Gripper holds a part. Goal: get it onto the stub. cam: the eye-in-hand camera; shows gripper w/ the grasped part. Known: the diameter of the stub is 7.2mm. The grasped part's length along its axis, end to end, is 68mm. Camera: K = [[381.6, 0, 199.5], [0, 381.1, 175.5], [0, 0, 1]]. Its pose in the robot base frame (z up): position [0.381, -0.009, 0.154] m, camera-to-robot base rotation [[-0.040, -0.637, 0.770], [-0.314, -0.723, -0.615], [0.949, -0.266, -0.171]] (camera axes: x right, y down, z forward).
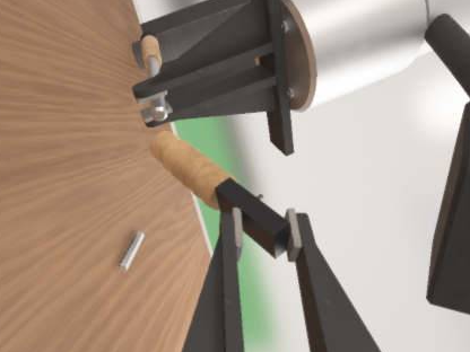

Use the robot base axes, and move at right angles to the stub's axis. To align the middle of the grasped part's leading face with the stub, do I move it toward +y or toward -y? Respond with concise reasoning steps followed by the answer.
Move to the right ≈ 0.4 mm, along [0.11, -0.27, 0.96]
Move further from the camera ≈ -3.6 mm, along [-0.03, -0.96, -0.26]
y: 0.4 × -0.27 + -3.6 × -0.96 = 3.3 mm
Answer: +y

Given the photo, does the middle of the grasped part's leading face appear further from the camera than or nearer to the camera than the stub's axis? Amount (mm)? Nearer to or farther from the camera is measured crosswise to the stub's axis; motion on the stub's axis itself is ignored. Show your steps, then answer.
Leading end at [162, 144], stub at [159, 115]
Gap along the axis ≈ 18.7 mm
Pushed straight on, it lands at [159, 122]
Its miss has a component of 6.9 px further from the camera
Scale that way ≈ 1.95 px/mm
Offset = 6.9 / 1.95 = 3.5 mm
Answer: Further, 3.5 mm

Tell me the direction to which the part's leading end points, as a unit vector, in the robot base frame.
[0.82, 0.15, -0.55]

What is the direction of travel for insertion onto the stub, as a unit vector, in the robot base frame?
[0.99, 0.00, -0.11]
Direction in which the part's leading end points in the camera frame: [-0.60, -0.49, 0.64]
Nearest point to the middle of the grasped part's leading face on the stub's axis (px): [162, 136]
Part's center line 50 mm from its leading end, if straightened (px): [174, 229]
